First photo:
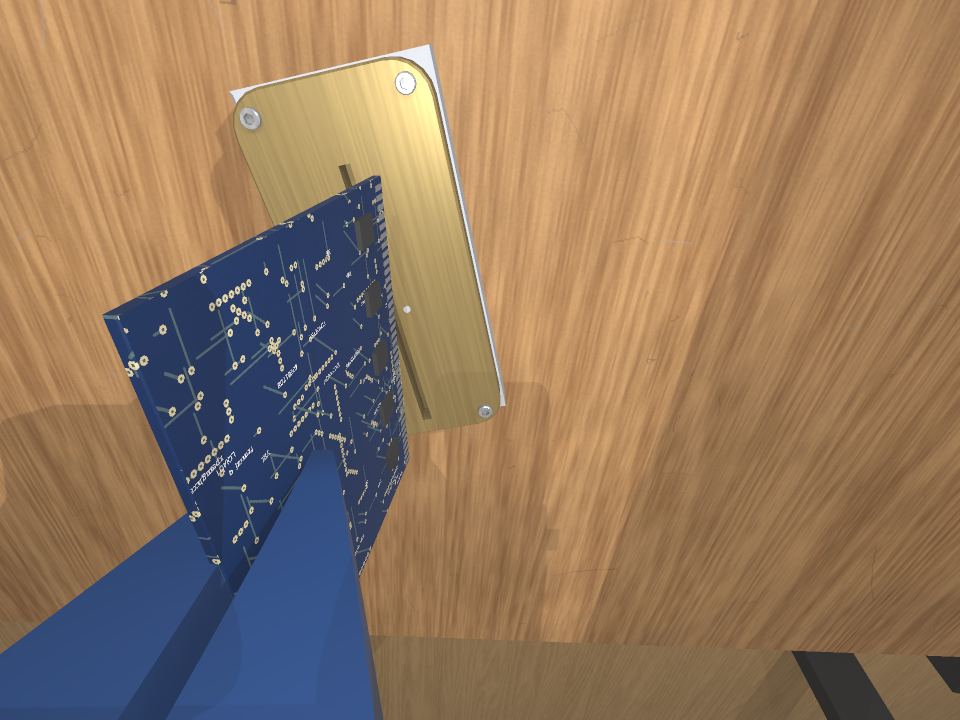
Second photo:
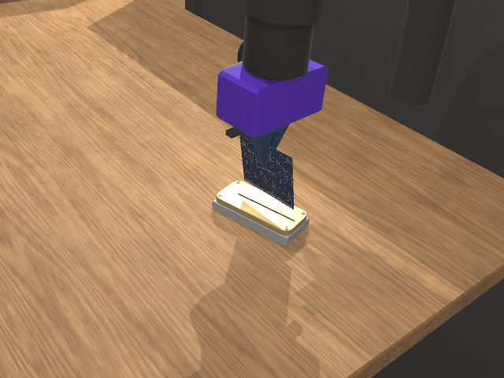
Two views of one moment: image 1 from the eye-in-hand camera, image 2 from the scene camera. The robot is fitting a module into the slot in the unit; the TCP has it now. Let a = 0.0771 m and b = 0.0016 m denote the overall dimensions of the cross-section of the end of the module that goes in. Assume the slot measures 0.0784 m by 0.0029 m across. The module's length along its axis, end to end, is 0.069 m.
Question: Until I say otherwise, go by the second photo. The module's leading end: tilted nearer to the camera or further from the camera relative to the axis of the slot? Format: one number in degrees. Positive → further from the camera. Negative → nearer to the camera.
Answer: 6

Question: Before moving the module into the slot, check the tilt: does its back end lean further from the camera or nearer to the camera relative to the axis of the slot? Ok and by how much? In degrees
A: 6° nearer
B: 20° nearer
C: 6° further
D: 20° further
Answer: A

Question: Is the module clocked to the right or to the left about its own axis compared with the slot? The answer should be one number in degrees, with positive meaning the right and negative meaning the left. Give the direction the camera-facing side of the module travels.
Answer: -11

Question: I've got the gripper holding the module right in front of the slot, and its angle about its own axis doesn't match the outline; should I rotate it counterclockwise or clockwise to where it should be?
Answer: Rotate it 11° counterclockwise.

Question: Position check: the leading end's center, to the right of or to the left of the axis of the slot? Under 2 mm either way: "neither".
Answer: neither

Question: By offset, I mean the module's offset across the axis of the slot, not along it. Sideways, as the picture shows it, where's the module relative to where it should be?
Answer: Too far right

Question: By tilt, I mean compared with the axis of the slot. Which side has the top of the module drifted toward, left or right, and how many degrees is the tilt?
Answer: Left, 8°

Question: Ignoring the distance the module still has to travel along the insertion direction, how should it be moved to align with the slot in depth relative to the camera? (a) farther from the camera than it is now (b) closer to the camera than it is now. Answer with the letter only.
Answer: b

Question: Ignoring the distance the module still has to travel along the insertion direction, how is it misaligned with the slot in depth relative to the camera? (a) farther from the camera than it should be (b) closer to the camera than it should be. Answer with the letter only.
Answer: a
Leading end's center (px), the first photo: (394, 339)
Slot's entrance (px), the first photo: (392, 311)
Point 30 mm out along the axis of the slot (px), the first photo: (373, 372)
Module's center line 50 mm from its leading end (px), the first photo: (298, 483)
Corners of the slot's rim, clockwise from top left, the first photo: (339, 168), (350, 165), (431, 417), (422, 418)
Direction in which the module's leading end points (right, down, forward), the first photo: [0.16, -0.50, 0.85]
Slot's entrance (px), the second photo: (265, 206)
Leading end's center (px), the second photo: (268, 194)
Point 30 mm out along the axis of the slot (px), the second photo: (268, 185)
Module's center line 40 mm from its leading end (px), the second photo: (266, 165)
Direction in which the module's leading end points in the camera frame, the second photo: [0.07, 0.76, 0.64]
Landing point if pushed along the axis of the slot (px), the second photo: (266, 205)
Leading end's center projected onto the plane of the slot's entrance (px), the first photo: (402, 309)
